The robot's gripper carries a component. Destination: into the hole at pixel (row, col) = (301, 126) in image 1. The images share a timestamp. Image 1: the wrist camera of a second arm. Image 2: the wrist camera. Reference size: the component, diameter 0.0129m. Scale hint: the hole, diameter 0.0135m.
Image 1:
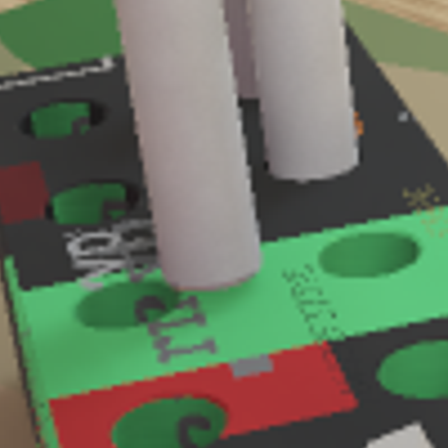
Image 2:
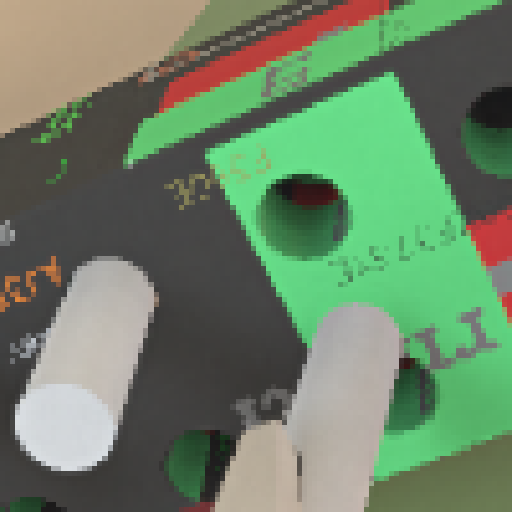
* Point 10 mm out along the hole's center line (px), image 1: [114, 231]
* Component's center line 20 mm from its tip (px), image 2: [339, 411]
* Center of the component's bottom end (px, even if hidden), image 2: [360, 338]
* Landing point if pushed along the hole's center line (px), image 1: [214, 282]
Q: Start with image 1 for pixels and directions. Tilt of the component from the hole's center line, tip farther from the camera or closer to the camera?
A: Closer
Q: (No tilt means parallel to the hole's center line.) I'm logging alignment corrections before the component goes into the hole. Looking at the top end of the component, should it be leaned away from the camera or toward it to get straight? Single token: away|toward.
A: toward
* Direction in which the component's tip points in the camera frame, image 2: [0.17, -0.52, 0.84]
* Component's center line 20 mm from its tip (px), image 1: [189, 126]
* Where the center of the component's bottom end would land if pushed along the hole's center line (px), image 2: [360, 335]
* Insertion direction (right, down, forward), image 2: [0.05, -0.47, 0.88]
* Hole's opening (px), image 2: [394, 396]
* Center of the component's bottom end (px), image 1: [213, 275]
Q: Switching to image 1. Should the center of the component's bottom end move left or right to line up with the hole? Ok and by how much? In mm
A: 11.5 mm left
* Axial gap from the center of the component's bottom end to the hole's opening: 1.0 mm
